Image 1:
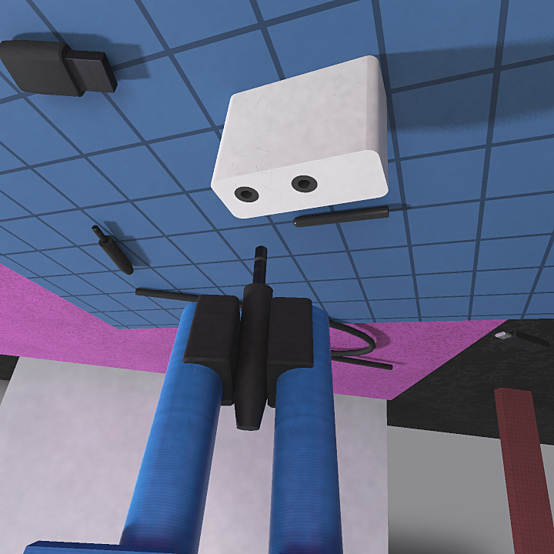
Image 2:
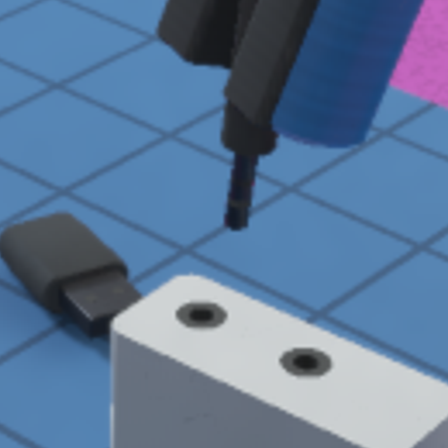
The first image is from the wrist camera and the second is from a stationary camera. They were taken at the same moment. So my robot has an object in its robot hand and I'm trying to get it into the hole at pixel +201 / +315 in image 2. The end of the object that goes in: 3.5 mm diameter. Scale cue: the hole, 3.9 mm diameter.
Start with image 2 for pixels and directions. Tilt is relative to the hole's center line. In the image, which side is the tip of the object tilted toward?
Left

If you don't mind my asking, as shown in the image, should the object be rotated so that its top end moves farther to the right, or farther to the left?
Its top end should move 5.2° farther to the left.

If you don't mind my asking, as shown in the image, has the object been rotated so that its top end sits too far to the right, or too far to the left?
Its top end sits 5.2° too far to the right.

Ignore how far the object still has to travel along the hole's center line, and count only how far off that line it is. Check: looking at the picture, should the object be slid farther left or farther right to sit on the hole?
Farther left

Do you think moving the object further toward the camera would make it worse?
Yes

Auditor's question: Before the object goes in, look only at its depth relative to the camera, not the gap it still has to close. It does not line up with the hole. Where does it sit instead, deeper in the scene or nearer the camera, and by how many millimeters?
Nearer the camera, 6 mm

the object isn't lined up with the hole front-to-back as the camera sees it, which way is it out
forward, toward the camera
